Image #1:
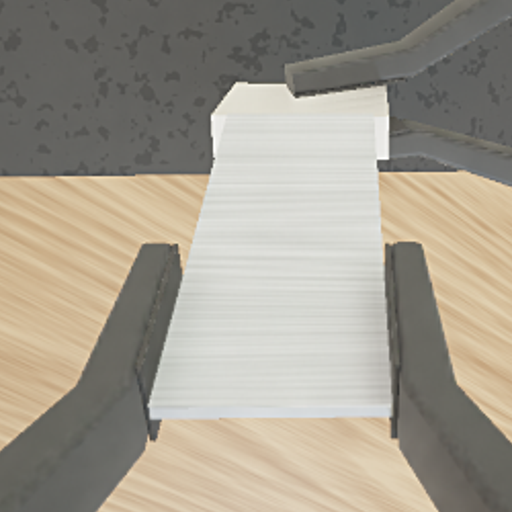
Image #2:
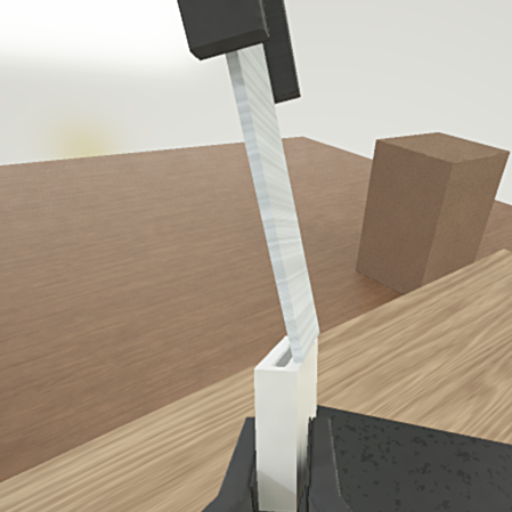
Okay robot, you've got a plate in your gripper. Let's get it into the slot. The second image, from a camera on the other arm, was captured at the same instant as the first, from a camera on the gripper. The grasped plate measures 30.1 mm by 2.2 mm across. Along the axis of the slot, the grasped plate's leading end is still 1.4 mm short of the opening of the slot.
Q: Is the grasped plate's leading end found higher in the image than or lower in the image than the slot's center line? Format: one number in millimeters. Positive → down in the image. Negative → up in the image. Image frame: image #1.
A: -4.5

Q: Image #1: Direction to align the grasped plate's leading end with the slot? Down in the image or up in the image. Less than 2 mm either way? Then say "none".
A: Down

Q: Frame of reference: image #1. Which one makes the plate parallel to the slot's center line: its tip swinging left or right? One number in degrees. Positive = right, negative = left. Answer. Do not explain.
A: +1

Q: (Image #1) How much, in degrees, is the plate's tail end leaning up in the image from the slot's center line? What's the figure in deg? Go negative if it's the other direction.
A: -12

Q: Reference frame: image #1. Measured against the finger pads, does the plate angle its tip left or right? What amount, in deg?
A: 0°
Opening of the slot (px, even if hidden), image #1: (300, 137)
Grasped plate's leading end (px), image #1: (300, 118)
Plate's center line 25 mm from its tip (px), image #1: (294, 179)
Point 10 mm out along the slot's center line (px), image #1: (296, 150)
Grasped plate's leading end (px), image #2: (308, 346)
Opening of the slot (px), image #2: (290, 350)
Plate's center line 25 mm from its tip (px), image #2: (285, 238)
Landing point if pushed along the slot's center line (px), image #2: (308, 352)
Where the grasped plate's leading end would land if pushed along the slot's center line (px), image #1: (301, 116)
